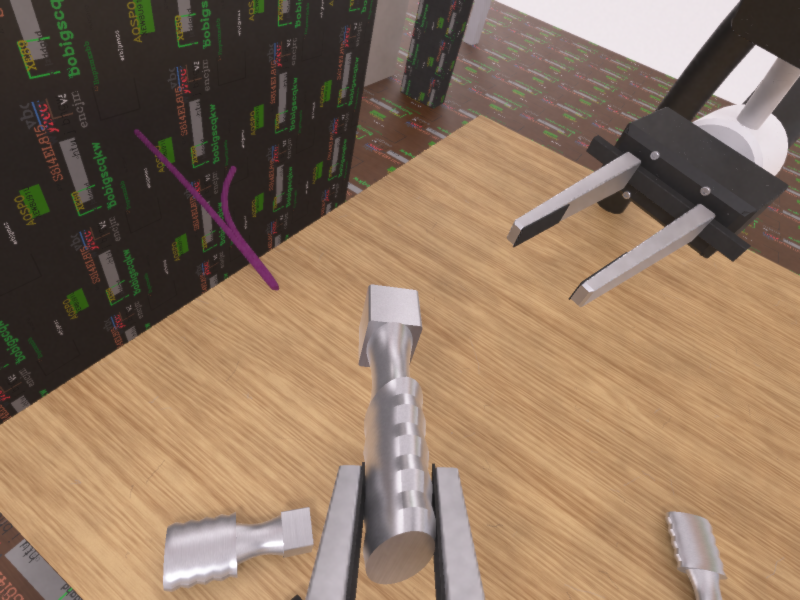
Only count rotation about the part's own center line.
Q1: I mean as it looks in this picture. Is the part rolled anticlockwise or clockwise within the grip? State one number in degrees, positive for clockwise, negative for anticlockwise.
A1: 12
